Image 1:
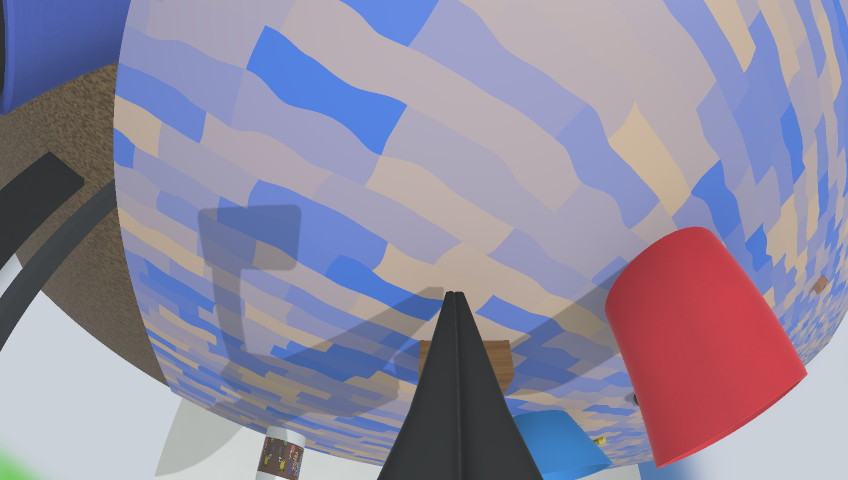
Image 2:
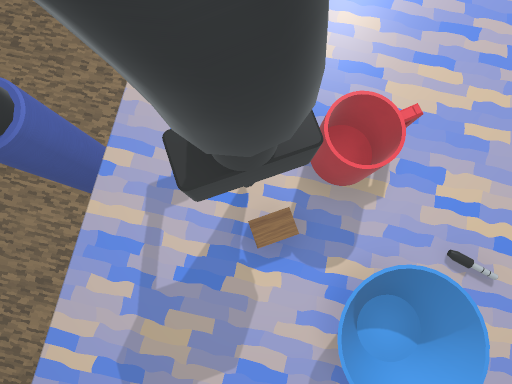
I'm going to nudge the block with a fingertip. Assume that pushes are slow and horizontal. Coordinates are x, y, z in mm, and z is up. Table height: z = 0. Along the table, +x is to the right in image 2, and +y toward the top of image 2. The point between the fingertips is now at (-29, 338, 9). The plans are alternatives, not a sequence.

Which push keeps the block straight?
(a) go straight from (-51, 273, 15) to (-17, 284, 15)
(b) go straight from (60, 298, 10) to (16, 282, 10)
(a)

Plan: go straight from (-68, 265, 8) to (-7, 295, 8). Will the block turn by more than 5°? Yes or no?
Yes

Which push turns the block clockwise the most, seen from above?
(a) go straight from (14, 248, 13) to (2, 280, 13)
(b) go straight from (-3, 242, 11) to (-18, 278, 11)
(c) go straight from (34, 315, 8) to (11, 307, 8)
(b)

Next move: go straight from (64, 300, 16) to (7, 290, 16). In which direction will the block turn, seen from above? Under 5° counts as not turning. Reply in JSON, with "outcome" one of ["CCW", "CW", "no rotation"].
{"outcome": "no rotation"}

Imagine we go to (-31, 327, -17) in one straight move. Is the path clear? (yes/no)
no

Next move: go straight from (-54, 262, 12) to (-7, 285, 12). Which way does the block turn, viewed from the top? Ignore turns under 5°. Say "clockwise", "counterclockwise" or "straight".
straight

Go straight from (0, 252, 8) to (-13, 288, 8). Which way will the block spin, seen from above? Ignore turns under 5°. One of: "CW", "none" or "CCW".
CW

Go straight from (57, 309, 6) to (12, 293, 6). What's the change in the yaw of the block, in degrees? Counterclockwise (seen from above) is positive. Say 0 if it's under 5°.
0

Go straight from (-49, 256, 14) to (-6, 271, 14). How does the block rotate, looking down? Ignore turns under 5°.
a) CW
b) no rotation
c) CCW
c

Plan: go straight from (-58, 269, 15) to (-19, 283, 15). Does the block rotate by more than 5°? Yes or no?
No
